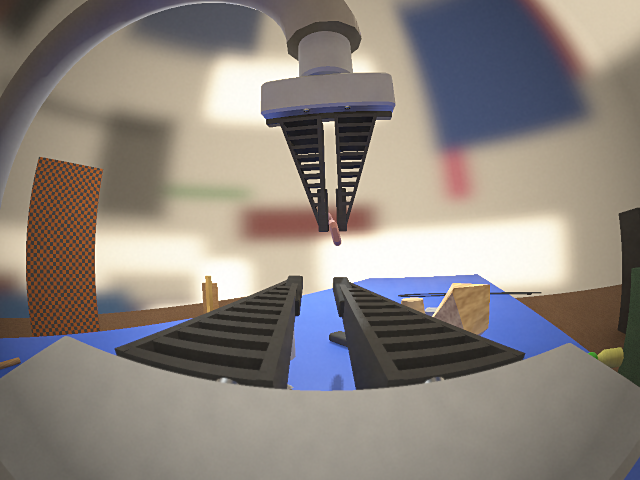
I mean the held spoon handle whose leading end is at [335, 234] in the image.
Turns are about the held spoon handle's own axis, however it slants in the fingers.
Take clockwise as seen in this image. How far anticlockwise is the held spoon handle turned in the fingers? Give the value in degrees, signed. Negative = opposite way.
12

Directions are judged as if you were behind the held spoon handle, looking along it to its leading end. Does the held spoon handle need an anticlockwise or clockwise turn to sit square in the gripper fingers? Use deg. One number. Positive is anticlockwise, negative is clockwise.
12

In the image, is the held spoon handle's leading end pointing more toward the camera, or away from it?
Toward
